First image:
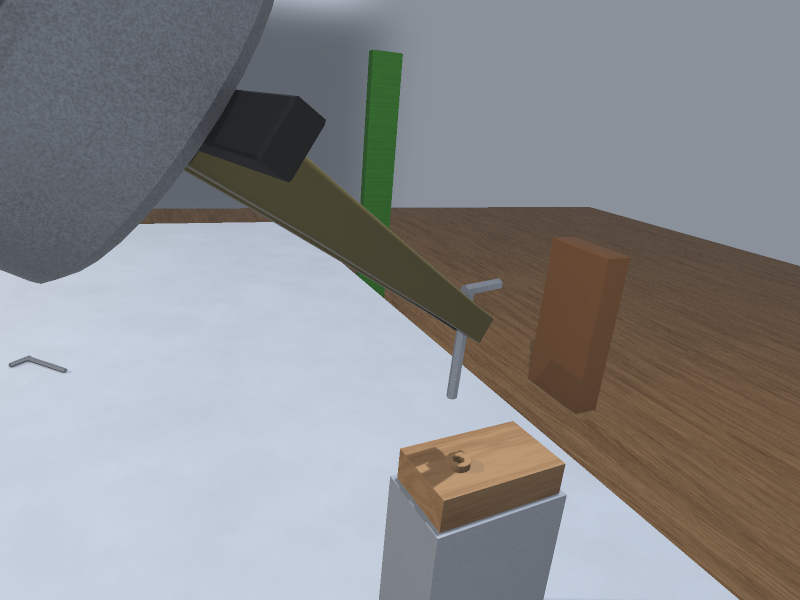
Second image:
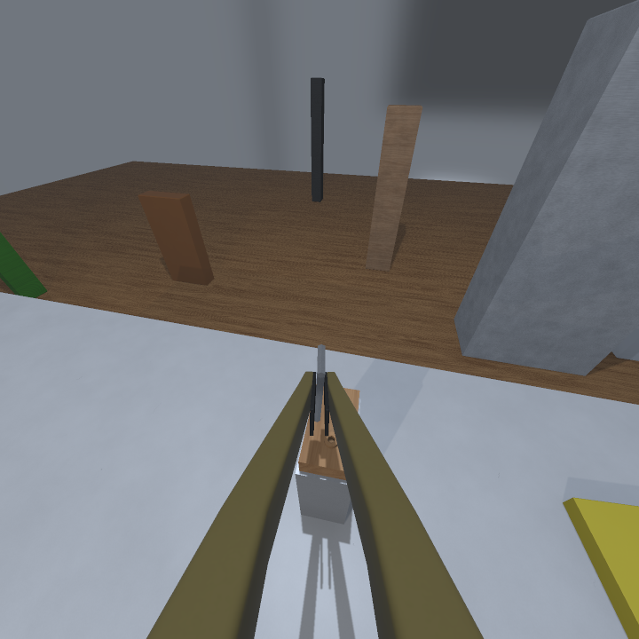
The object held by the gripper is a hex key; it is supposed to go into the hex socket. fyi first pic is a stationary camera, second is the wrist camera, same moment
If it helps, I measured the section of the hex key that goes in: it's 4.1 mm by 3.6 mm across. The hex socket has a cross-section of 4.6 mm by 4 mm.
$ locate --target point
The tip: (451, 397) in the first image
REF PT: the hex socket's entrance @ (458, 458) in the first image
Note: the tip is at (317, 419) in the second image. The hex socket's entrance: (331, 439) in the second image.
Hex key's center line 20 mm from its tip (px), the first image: (459, 349)
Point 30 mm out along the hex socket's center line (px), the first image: (468, 388)
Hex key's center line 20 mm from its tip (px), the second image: (318, 399)
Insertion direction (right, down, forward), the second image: [-0.01, 0.76, 0.65]
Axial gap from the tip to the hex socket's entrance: 0.0215 m
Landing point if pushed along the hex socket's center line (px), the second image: (317, 436)
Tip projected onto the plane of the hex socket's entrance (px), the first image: (445, 445)
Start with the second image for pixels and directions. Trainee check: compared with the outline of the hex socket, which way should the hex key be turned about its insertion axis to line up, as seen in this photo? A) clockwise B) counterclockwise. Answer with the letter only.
A
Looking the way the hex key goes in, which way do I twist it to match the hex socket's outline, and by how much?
Clockwise, 10°
